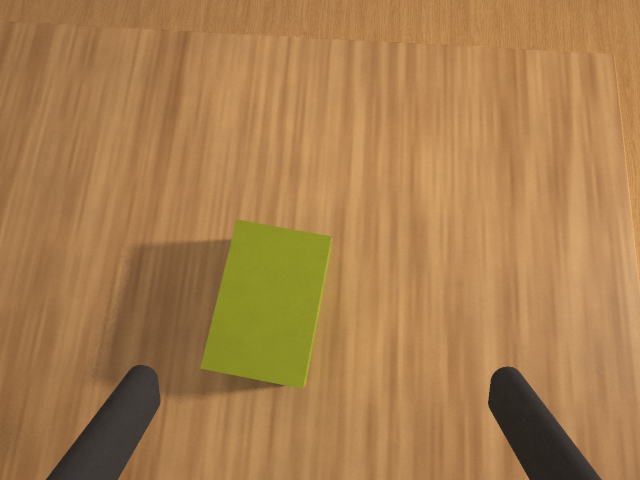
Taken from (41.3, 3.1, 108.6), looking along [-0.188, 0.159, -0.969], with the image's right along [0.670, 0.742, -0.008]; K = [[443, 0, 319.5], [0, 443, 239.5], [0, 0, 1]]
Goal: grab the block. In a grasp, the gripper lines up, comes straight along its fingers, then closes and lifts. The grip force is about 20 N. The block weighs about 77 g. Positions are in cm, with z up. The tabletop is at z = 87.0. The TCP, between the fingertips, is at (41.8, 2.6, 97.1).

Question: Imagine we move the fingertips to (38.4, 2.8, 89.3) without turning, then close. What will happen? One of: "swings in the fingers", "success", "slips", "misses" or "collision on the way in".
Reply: success
